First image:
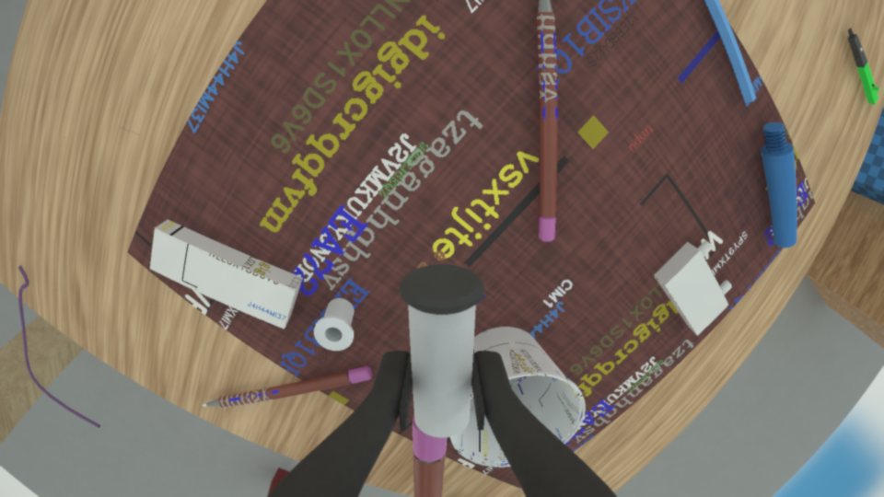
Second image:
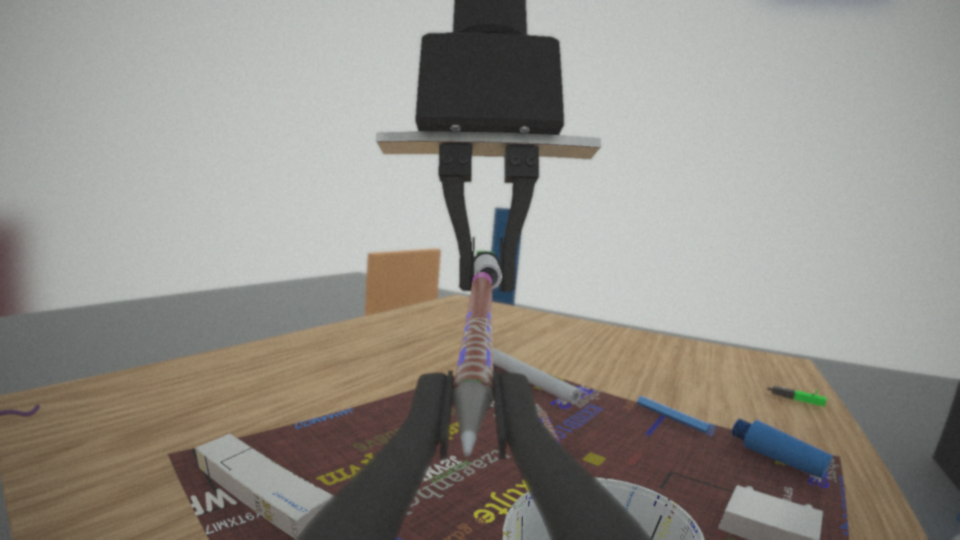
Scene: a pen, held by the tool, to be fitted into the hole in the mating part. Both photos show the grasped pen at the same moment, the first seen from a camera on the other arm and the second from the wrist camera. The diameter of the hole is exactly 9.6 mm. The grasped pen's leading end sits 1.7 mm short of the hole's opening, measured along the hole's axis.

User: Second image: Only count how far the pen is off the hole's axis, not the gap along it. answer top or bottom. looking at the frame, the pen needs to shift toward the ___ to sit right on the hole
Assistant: top
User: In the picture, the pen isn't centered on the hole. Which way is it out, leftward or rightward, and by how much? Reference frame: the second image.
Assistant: Leftward, 3 mm
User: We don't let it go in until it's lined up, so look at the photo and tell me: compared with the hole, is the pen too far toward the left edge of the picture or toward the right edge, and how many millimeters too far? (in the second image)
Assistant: Toward the left edge, 3 mm
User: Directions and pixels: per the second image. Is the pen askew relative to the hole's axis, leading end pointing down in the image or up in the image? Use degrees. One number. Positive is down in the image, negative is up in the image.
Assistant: -1
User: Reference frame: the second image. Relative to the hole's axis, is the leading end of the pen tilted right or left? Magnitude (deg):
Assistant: right, 2°
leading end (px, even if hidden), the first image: [430, 418]
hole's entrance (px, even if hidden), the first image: [441, 418]
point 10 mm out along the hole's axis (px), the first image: [441, 443]
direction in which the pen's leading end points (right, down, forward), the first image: [0.04, -0.91, -0.42]
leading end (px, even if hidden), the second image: [482, 280]
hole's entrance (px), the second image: [488, 277]
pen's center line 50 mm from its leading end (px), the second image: [479, 309]
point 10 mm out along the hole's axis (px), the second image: [488, 280]
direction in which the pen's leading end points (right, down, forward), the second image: [0.02, -0.18, 0.98]
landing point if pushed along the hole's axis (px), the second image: [482, 280]
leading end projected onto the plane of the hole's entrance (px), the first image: [430, 413]
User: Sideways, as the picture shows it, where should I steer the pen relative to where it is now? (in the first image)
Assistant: Further right
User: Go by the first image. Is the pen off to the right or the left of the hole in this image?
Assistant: The left
